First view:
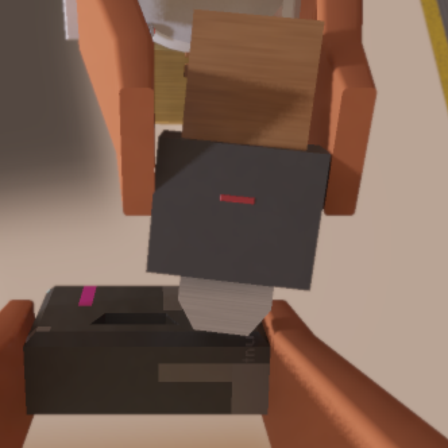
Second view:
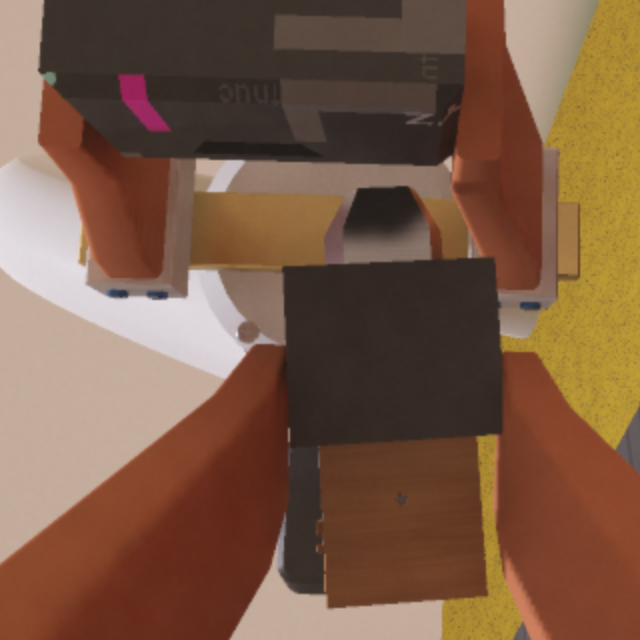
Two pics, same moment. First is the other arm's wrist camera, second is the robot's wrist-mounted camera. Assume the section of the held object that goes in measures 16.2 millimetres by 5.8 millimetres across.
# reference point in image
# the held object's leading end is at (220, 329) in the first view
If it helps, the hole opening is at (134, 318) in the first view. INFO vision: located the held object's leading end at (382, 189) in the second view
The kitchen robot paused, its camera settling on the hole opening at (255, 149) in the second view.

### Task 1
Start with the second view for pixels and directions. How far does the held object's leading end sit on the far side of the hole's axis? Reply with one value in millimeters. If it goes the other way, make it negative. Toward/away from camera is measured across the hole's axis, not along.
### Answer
10.0
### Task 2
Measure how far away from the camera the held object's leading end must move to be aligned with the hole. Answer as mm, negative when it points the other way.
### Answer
-10.0
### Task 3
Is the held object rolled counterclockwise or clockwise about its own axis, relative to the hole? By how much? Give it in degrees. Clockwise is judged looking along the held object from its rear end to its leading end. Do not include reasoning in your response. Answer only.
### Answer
5° clockwise
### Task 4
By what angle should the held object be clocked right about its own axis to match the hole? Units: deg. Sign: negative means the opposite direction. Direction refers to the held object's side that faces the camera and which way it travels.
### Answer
-5
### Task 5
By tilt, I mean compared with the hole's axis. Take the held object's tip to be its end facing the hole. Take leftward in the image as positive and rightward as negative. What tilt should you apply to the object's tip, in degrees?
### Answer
-5°
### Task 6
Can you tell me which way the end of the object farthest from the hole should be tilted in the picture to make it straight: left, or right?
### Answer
Left
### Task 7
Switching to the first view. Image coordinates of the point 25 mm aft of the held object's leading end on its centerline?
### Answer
(237, 192)
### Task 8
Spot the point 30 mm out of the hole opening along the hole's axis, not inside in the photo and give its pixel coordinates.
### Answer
(133, 165)
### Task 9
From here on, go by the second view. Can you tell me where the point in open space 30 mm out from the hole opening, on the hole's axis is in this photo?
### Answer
(243, 388)
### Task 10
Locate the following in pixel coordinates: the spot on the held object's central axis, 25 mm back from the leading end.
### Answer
(392, 374)
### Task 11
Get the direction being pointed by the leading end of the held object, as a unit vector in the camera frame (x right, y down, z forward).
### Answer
[-0.06, -0.99, 0.14]
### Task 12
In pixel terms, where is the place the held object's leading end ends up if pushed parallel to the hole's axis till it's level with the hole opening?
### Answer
(382, 172)
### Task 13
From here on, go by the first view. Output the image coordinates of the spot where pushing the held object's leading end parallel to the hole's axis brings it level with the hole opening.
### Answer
(220, 341)
